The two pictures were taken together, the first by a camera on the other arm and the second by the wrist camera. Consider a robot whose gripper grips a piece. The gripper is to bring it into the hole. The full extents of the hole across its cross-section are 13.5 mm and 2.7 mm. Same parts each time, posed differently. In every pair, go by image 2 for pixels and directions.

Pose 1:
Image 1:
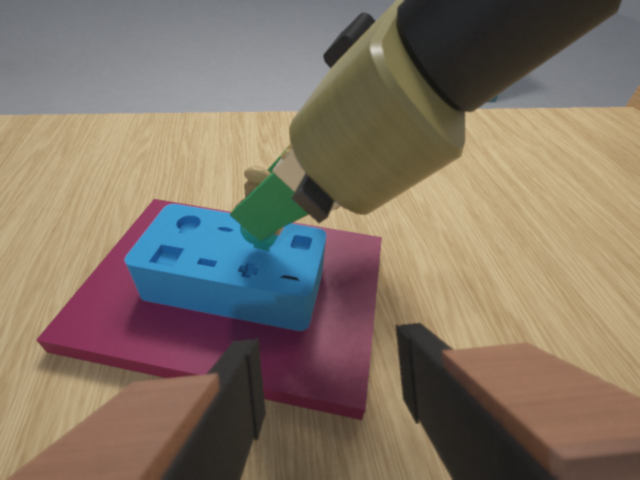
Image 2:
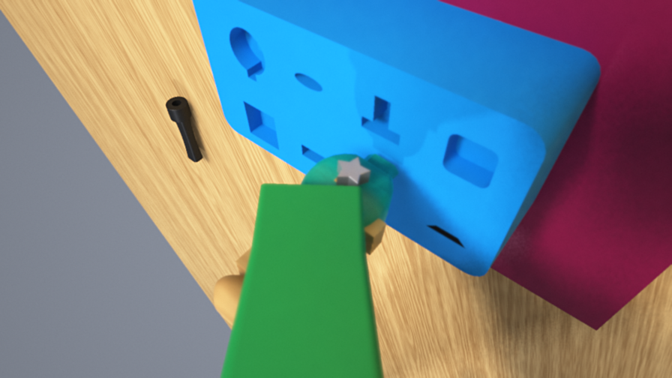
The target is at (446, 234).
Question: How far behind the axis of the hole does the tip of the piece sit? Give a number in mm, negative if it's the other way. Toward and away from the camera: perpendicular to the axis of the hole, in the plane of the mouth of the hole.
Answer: -9.9
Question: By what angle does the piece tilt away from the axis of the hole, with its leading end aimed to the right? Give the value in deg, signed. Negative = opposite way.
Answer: 0
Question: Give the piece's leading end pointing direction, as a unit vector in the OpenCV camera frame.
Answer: [0.63, -0.60, 0.49]

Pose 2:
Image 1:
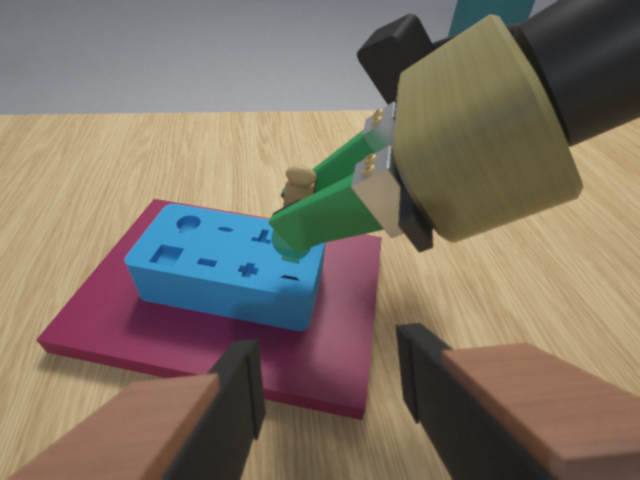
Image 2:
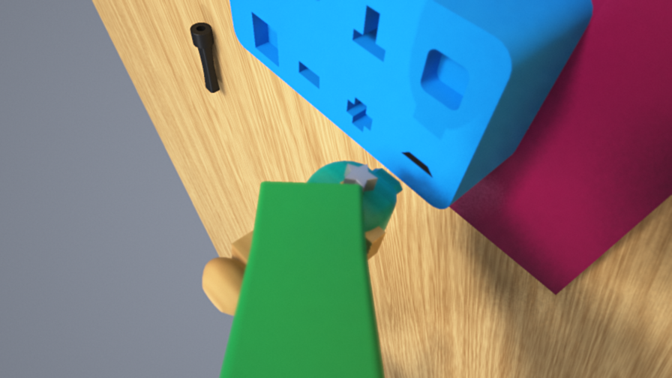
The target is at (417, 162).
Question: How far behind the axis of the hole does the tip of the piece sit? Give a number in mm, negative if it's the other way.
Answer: -1.7
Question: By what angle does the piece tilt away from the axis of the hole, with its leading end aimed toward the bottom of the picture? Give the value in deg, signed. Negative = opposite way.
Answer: 1
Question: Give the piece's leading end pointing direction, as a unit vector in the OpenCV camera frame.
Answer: [0.70, -0.45, 0.56]
